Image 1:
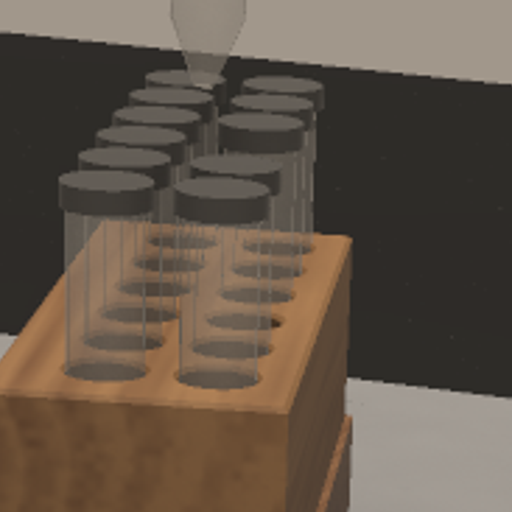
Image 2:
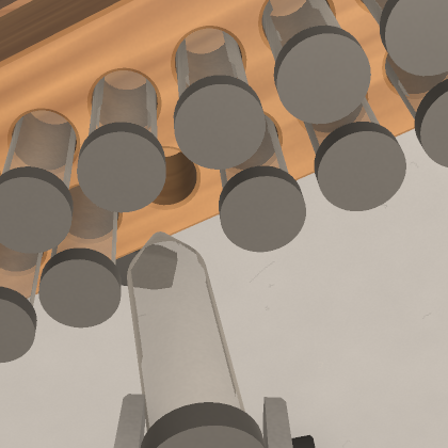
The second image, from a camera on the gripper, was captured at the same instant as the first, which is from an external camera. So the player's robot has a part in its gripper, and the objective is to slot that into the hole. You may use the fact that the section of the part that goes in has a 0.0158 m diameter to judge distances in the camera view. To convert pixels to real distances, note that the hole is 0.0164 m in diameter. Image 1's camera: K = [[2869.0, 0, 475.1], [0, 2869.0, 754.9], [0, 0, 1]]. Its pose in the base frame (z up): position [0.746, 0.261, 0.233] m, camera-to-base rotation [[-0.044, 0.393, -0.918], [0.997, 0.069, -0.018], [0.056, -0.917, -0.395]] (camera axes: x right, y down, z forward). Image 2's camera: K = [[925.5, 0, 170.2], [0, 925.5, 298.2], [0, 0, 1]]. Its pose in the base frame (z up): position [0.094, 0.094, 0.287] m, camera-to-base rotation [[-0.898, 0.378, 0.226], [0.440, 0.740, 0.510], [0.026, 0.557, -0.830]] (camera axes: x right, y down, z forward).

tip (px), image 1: [203, 86]
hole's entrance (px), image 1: [244, 319]
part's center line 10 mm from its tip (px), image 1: [206, 38]
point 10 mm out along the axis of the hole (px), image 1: [245, 274]
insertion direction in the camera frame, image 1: [-0.06, 0.92, 0.40]
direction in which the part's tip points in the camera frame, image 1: [-0.09, 0.94, 0.32]
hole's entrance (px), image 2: [165, 178]
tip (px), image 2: [159, 239]
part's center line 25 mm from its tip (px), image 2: [173, 306]
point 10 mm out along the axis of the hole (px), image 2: [166, 196]
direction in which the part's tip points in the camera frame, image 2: [-0.11, -0.55, 0.83]
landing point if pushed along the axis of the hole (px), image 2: [156, 141]
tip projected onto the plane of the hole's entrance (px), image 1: [199, 313]

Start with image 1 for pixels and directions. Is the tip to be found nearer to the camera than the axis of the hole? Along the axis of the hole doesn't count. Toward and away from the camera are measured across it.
no

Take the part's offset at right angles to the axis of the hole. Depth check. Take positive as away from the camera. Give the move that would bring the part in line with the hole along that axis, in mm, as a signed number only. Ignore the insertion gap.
-3.8

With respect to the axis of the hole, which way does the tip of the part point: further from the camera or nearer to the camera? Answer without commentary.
nearer

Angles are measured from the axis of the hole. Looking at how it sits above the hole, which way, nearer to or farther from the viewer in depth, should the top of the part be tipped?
Toward the viewer

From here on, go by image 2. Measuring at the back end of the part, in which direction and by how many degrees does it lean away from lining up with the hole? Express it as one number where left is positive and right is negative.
-5°

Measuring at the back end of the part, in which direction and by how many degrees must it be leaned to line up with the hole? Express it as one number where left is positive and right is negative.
+5°
